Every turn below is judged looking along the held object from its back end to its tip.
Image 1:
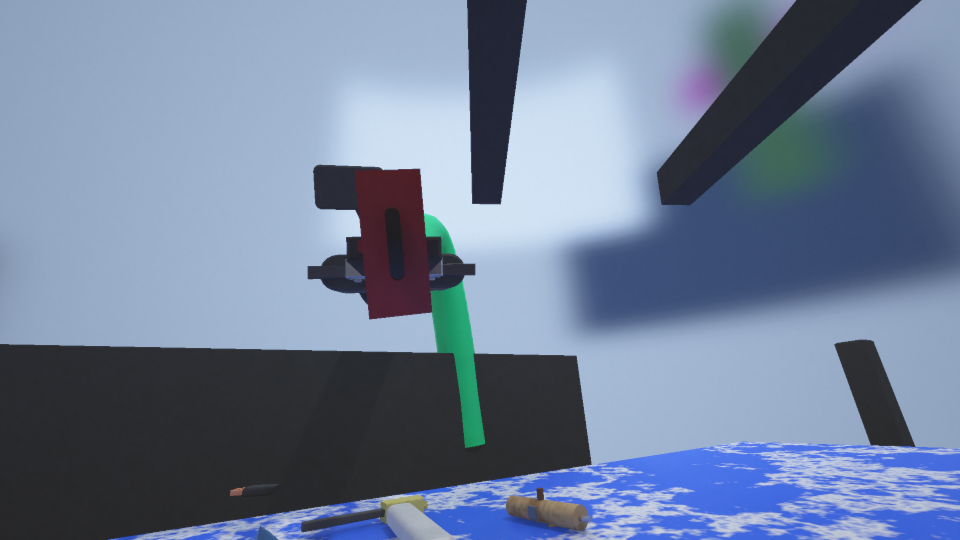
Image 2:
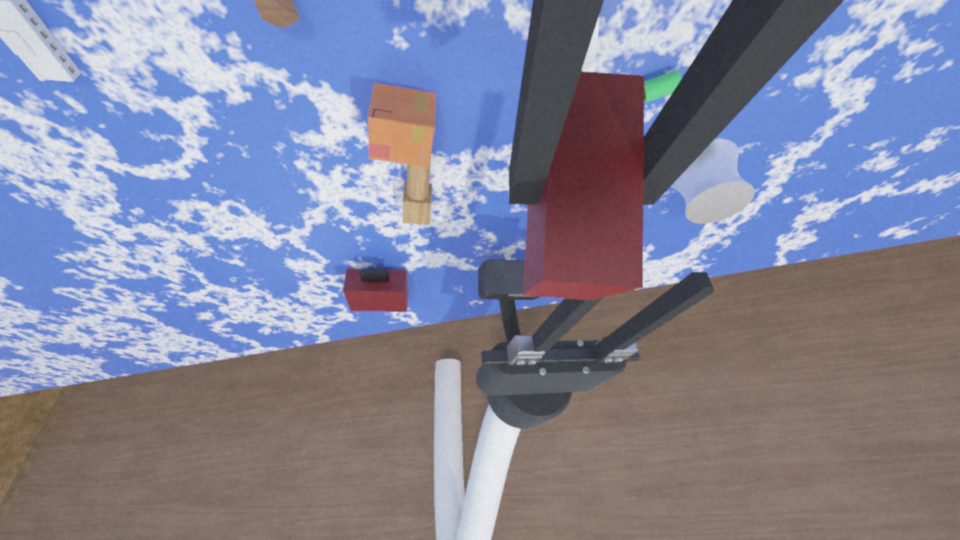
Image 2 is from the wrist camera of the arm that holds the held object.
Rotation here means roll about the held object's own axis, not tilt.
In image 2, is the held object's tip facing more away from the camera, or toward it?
away
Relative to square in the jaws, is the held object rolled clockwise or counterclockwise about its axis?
clockwise
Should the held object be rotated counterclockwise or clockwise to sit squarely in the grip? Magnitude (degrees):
4 degrees counterclockwise
